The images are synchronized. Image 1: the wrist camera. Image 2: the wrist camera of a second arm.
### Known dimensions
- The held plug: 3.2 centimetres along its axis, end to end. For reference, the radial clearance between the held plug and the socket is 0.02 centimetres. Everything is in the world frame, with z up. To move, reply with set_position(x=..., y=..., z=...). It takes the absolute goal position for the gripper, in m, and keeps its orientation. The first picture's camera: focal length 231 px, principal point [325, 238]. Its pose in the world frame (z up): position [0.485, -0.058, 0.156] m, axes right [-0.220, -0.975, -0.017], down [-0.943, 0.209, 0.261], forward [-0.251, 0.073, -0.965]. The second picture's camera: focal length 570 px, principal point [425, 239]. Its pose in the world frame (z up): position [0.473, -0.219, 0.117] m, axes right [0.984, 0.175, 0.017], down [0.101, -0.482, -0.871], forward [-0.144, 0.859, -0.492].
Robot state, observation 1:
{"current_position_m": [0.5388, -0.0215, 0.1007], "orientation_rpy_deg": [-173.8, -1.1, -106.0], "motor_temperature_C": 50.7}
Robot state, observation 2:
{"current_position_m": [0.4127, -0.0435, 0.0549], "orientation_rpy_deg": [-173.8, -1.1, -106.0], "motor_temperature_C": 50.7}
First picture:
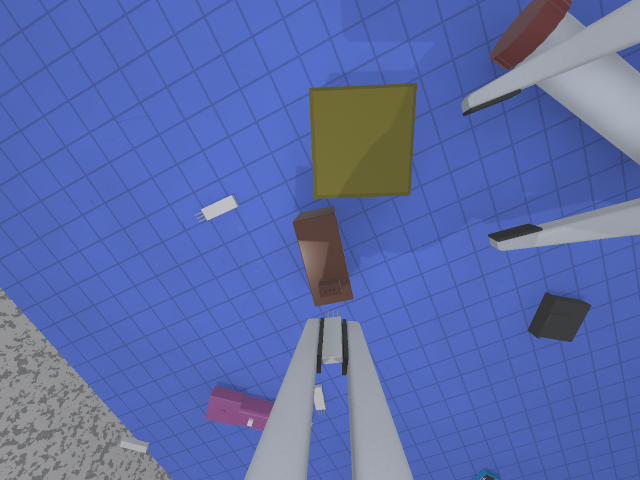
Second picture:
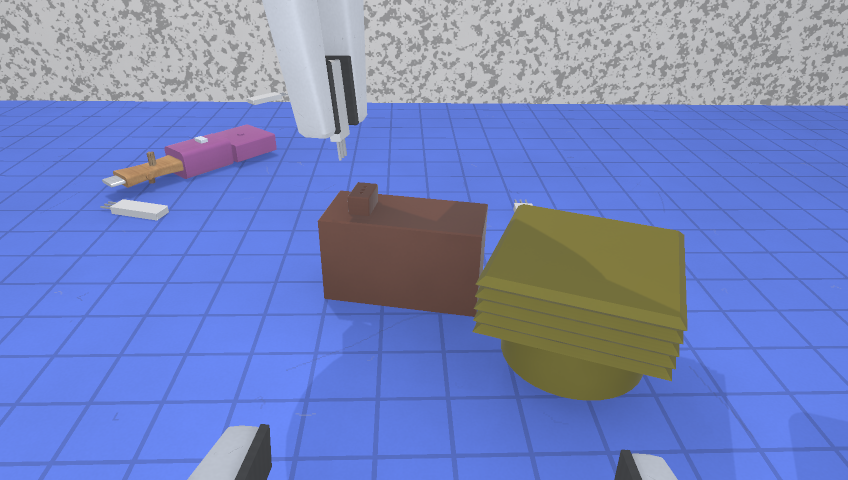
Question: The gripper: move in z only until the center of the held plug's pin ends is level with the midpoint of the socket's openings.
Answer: set_position(x=0.4127, y=-0.0435, z=0.0434)
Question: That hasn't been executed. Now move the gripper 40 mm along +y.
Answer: set_position(x=0.4127, y=-0.0035, z=0.0549)
